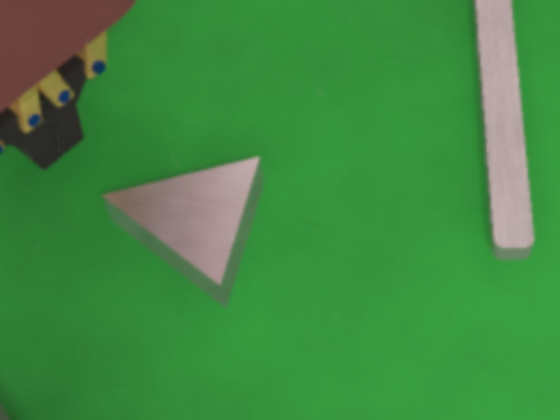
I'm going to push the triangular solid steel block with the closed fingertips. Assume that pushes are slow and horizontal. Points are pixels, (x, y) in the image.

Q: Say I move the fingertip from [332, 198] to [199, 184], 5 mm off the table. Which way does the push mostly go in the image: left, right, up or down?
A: left

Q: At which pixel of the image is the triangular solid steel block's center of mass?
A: [197, 223]

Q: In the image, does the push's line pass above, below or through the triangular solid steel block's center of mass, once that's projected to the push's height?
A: Above it

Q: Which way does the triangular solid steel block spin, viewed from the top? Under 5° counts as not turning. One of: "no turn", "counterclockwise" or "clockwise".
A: counterclockwise
